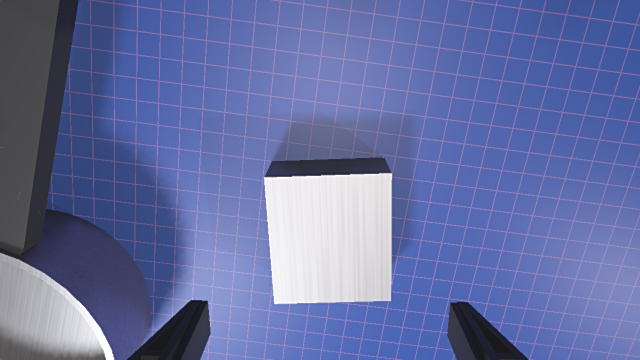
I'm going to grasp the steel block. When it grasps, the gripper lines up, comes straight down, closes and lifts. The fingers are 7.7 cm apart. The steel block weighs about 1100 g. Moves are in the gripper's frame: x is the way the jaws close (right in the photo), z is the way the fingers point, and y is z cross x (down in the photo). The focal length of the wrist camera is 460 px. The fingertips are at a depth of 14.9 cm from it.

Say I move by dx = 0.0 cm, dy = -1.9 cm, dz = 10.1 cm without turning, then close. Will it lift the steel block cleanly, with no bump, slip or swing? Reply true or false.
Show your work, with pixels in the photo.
Open fingertips: (255, 172) and (403, 172)
Their height above the table: 2.0 cm
Way in: clear.
The fingers overlap it by 1.1 cm from their tips.
Width at the pads: 6.3 cm
Once gripped, the pads press on it head-on.
Weight: about 1100 g
Center of mass: (330, 229), 3.4 cm horizontally from the middle of where it's gripped
That's more twist than the pads can resist.
Answer: false
